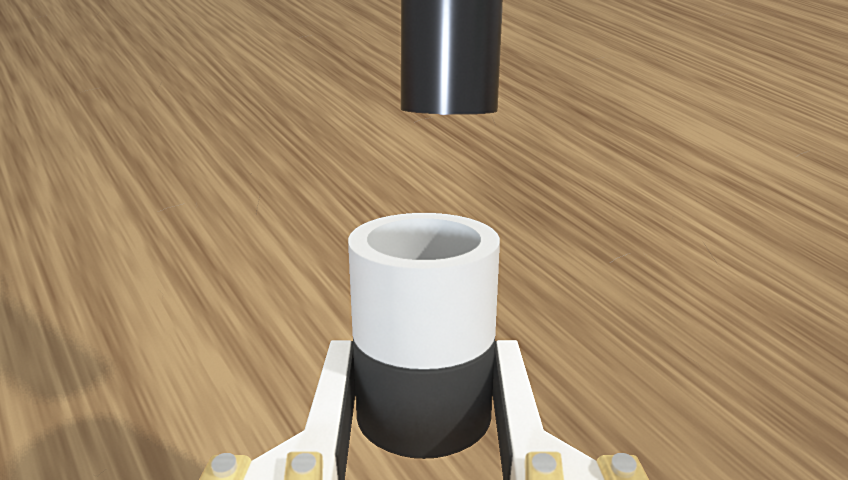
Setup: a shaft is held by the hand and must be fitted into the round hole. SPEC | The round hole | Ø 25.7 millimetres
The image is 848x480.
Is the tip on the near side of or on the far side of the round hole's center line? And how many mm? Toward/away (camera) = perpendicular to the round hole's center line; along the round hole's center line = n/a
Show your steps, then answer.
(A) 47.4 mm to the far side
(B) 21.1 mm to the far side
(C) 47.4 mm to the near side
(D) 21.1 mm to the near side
Tip at [449, 110], round hole at [423, 237]
Gap along the axis ≈ 24.8 mm
Pushed straight in, it lands at [447, 207]
Its miss has a component of 29.9 px to the far side
Scale that way ≈ 1.42 px/mm
Offset = 29.9 / 1.42 = 21.1 mm
=> B

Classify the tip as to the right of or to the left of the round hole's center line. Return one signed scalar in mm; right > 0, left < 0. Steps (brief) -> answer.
Tip at [449, 110], round hole at [423, 237]
Gap along the axis ≈ 24.8 mm
Pushed straight in, it lands at [447, 207]
Its miss has a component of 23.3 px right
Scale that way ≈ 4.16 px/mm
Offset = 23.3 / 4.16 = 5.6 mm
=> +5.6

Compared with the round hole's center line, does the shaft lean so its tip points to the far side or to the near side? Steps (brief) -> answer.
If it were straight, the shaft would be seen about 80° from end-on
It's seen about 85° from end-on
Its back end leans 85 - 80 = 5° to the far side, so its tip points to the near side
=> Near side
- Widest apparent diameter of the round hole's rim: 114 px
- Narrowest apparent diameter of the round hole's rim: 42 px
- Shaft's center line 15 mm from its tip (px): [450, 44]
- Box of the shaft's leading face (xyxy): [400, 106, 497, 114]
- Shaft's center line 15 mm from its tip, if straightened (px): [449, 45]
